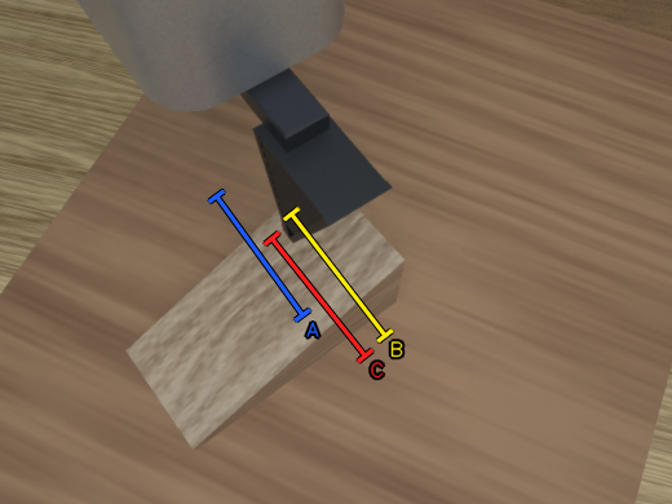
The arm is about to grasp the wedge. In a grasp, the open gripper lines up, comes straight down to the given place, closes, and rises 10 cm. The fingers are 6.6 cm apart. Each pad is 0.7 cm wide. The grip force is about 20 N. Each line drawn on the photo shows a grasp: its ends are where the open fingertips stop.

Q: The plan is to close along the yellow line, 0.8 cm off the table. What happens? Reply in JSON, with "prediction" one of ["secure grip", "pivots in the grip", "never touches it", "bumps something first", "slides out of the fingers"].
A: {"prediction": "secure grip"}
